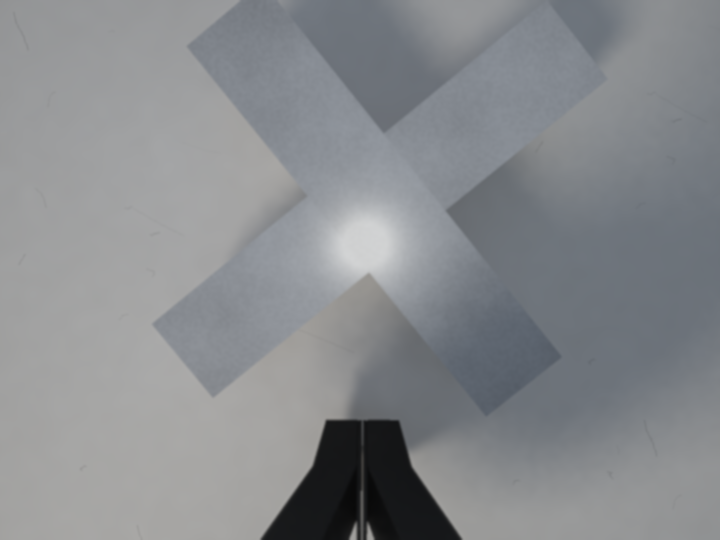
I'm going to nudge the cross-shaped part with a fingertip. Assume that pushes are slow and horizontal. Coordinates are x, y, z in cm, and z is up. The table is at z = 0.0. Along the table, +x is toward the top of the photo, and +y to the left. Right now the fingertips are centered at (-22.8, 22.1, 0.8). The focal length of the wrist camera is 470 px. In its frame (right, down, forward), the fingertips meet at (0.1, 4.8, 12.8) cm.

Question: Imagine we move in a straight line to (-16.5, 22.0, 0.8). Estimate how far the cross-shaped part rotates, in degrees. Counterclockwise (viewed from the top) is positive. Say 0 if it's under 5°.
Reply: 0
